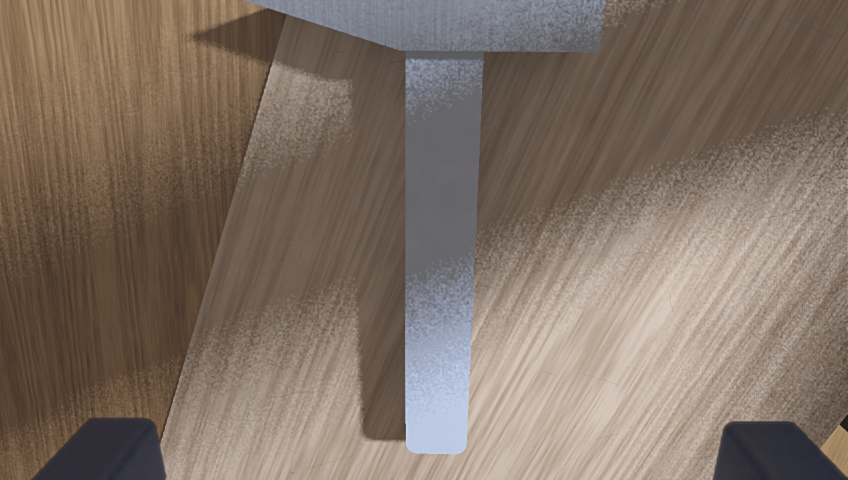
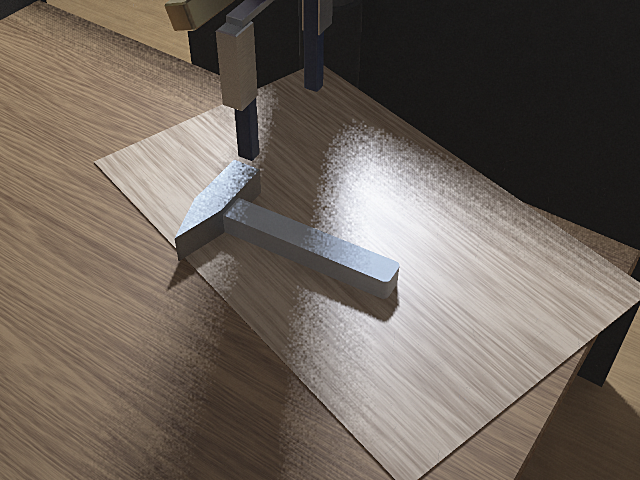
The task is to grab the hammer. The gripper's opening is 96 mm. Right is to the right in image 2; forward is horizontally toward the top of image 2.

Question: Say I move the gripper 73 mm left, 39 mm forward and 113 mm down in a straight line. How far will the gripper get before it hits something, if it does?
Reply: All the way
